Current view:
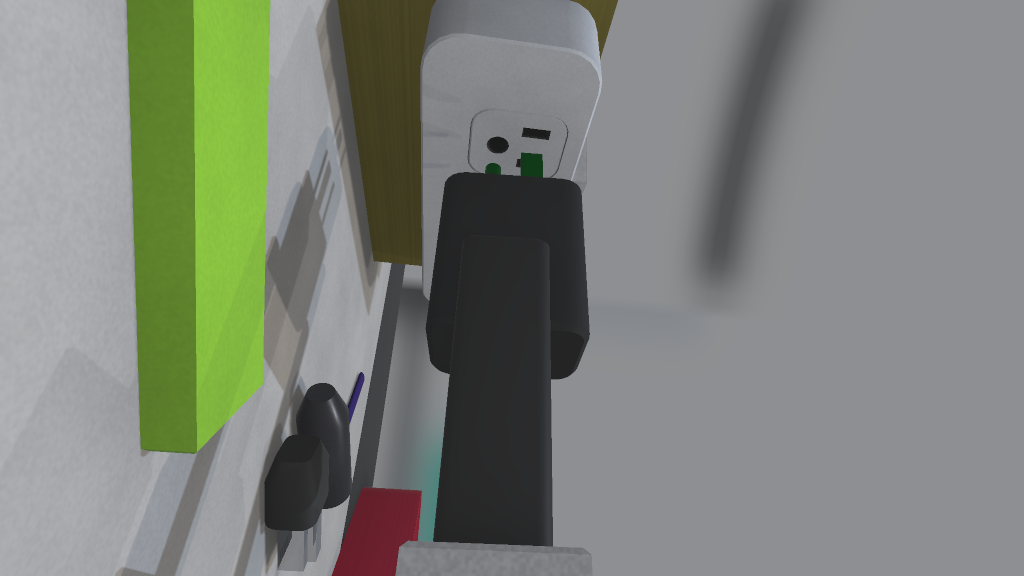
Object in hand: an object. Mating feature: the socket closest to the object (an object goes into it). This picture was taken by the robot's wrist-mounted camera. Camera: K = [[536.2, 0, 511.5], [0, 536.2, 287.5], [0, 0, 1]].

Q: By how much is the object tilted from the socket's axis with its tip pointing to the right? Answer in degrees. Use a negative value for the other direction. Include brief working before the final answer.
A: Tip at (512,168)
20 mm back along its center line: (510,219)
If it were straight, that would be at (510,219)
The difference has a component of 0.0 px to the left
At about 3.54 px/mm, that's 0.0 / 3.54 = 0.0 mm
Its rear end leans asin(0.0 / 20) = 0° that way
Final answer: 0
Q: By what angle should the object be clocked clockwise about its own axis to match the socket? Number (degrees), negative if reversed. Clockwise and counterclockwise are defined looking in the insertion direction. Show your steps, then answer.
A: Across its tip, its midline runs from (485,167) to (539,170)
Matched to the socket, that would run from (485,165) to (539,172)
So it's rolled about 4° anticlockwise
Final answer: 4
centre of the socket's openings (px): (516,147)
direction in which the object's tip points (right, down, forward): [0.03, -0.84, 0.55]
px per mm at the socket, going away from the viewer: 2.5
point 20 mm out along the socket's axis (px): (514,195)
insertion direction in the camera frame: [0.03, -0.84, 0.55]
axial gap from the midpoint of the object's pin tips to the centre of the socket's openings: 9.4 mm
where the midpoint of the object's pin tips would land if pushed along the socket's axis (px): (513,147)
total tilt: 0°
